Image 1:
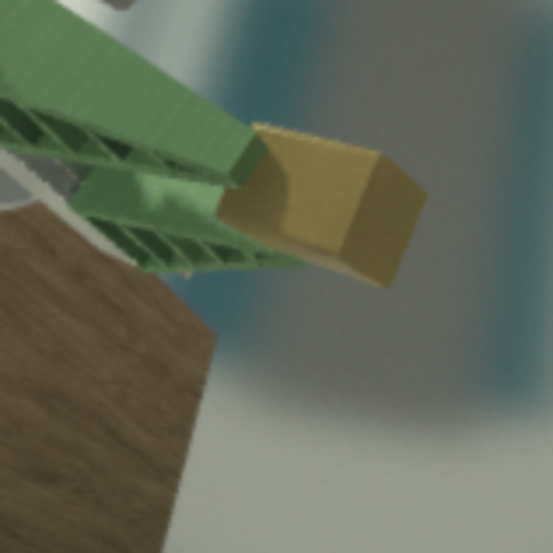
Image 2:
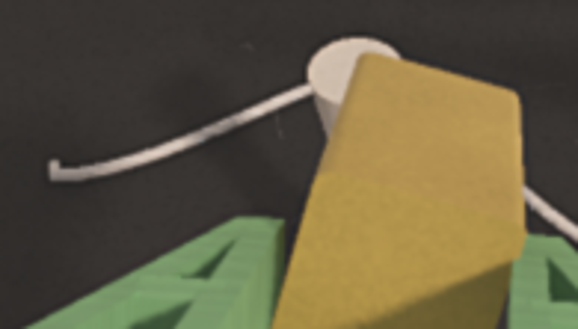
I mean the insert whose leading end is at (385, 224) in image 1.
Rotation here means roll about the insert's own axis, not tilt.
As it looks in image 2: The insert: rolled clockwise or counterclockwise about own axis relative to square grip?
Clockwise

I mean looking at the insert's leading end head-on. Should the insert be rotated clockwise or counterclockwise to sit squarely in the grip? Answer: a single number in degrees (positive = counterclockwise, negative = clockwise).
-14

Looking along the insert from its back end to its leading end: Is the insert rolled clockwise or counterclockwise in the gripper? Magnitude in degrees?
Clockwise, 14°

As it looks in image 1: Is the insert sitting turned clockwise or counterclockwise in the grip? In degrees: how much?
Counterclockwise, 14°
